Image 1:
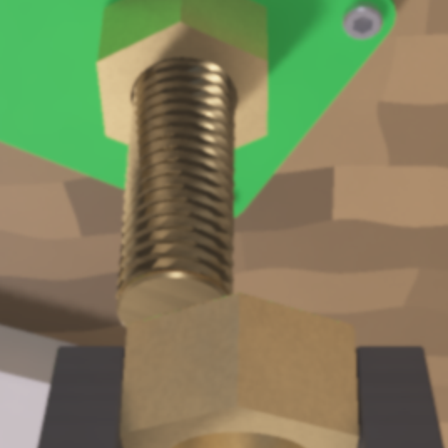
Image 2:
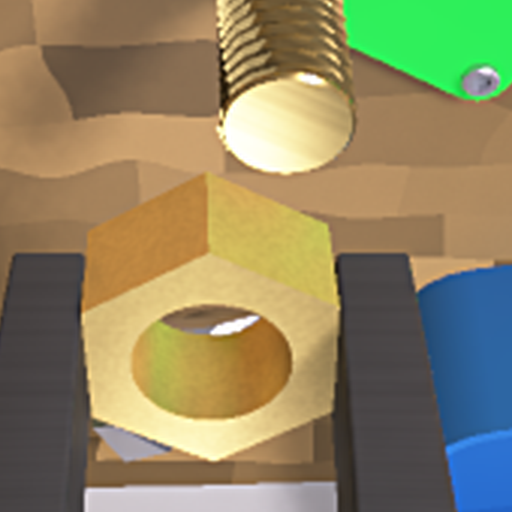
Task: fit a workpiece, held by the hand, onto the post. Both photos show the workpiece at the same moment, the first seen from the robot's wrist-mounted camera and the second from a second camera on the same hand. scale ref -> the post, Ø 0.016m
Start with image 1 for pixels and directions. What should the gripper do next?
Swing the workpiece's tail end 10° nearer to the camera, pivoting on its leading end. Move the workpiece 9 mm to the left and 10 mm further from the camera. Then slide it straight on.
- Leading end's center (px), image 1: (241, 353)
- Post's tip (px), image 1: (174, 312)
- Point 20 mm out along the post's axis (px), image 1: (168, 441)
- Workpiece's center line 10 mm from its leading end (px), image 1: (240, 431)
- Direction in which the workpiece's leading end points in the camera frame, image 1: [0.02, -0.86, 0.51]
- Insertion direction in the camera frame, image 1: [0.00, -0.76, 0.65]
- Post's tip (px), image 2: (288, 127)
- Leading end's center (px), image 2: (209, 279)
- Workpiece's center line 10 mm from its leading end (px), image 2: (211, 341)
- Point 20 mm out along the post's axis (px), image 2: (296, 263)
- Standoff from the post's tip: 14 mm
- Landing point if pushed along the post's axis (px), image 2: (209, 187)
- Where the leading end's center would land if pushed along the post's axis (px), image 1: (241, 264)
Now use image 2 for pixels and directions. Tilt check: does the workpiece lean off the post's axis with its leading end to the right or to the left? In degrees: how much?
Left, 1°
